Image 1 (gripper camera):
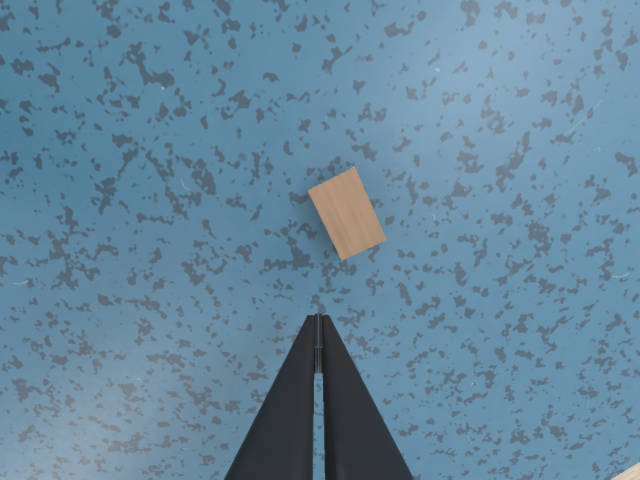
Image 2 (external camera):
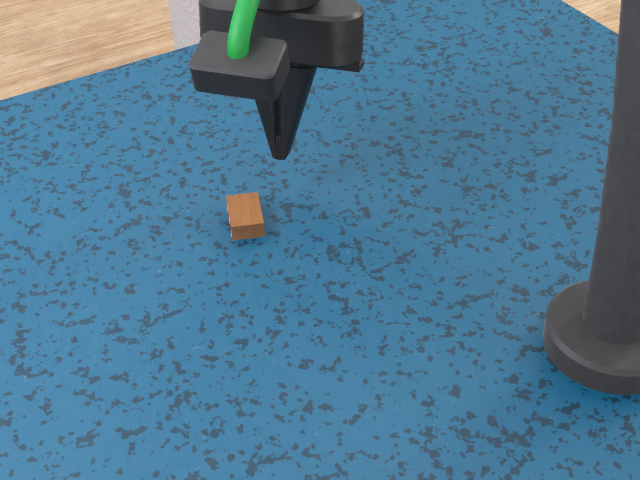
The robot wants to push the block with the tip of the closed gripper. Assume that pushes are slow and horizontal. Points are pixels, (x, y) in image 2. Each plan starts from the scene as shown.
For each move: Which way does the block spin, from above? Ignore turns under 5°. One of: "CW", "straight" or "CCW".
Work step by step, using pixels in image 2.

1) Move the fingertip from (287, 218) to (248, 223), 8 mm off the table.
Center of mass: (245, 215)
Looking along the push, its line passes 12 mm left of the center of mass.
Pushing on the left turns it clockwise.
Answer: CW

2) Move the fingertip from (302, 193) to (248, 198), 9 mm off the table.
Center of mass: (245, 215)
Looking along the push, its line passes 18 mm right of the center of mass.
Pushing on the right turns it counterclockwise.
Answer: CCW

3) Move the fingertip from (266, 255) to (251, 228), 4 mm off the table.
Center of mass: (245, 215)
The line of the push goes through the center of mass.
That leaves almost no lever to turn it.
Answer: straight

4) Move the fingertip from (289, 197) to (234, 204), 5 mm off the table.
Center of mass: (245, 215)
Looking along the push, its line passes 18 mm right of the center of mass.
Pushing on the right turns it counterclockwise.
Answer: CCW

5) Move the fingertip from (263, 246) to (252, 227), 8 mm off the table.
Center of mass: (245, 215)
The line of the push goes through the center of mass.
That leaves almost no lever to turn it.
Answer: straight

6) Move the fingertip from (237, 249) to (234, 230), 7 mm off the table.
Center of mass: (245, 215)
Looking along the push, its line passes 10 mm left of the center of mass.
Pushing on the left turns it clockwise.
Answer: CW

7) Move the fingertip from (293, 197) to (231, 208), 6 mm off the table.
Center of mass: (245, 215)
Looking along the push, its line passes 13 mm right of the center of mass.
Pushing on the right turns it counterclockwise.
Answer: CCW

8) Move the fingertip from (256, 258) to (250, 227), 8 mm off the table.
Center of mass: (245, 215)
Looking along the push, its line passes 2 mm right of the center of mass.
That leaves almost no lever to turn it.
Answer: straight
